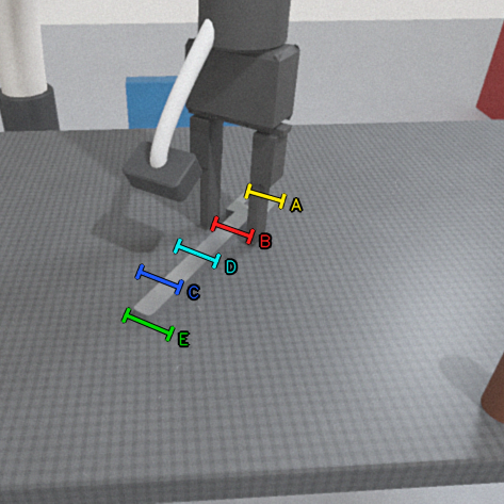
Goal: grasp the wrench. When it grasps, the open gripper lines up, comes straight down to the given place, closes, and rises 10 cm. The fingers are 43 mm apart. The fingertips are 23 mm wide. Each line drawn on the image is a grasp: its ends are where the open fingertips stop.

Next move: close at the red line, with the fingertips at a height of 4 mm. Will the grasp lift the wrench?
Yes.
